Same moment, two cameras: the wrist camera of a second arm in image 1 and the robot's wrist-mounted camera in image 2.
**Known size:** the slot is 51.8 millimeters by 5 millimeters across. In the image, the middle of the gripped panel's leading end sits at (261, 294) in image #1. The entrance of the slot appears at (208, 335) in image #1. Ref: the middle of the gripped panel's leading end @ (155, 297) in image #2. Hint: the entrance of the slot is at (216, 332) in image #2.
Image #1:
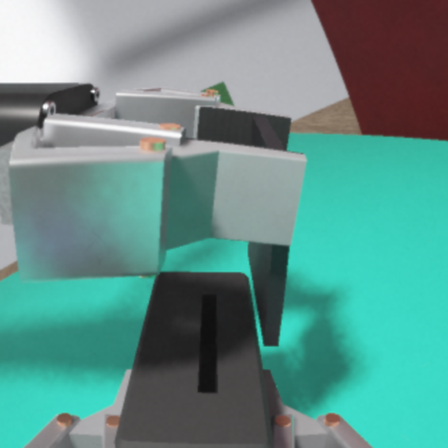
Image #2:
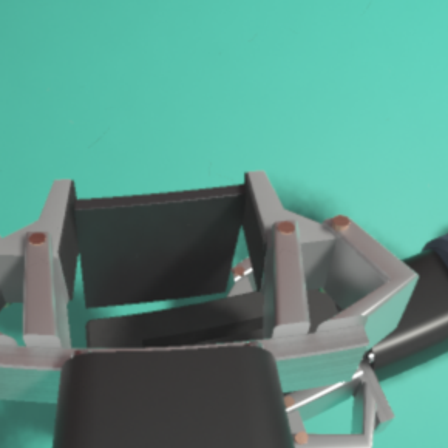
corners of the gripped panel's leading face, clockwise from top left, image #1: (247, 255), (259, 255), (278, 346), (263, 347)
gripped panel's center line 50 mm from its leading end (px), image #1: (269, 147)
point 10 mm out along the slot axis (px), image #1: (209, 307)
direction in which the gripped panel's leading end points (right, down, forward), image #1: [0.02, 0.84, 0.54]
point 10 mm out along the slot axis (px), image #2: (216, 318)
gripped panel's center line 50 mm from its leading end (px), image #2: (162, 205)
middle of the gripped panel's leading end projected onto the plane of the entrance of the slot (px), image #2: (156, 303)
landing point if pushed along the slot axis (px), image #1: (260, 305)

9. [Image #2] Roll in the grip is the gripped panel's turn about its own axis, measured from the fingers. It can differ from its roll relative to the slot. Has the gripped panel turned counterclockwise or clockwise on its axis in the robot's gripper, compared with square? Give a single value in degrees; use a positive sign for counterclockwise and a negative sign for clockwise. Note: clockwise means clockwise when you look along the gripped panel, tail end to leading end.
8

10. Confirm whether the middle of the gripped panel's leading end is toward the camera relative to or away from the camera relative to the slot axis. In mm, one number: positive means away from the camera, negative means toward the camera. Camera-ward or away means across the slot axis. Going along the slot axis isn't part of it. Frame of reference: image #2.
15

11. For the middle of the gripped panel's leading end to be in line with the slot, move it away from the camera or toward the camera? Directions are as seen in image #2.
toward

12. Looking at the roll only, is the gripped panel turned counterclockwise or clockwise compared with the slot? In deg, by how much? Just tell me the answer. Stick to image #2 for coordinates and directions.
counterclockwise, 1°

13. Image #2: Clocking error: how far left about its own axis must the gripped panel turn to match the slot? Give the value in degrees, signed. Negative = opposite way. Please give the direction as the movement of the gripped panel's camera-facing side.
1

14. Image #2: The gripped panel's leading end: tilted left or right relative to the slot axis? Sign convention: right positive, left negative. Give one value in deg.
-7
